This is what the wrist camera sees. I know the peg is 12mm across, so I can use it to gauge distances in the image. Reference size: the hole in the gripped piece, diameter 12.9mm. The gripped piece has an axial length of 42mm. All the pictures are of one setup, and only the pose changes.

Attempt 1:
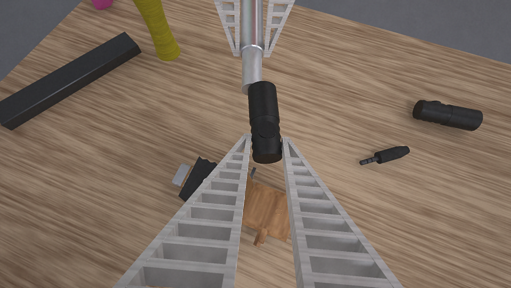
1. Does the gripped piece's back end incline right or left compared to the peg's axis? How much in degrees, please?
3 degrees right
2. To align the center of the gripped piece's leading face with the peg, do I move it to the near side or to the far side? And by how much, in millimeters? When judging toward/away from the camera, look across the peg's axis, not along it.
1.1 mm to the far side

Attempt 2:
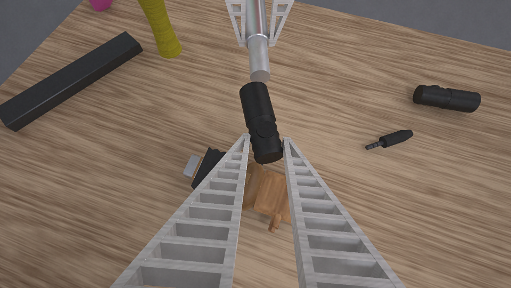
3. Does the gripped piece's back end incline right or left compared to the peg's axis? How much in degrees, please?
8 degrees right
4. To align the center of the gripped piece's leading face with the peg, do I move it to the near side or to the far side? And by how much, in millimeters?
0.3 mm to the far side
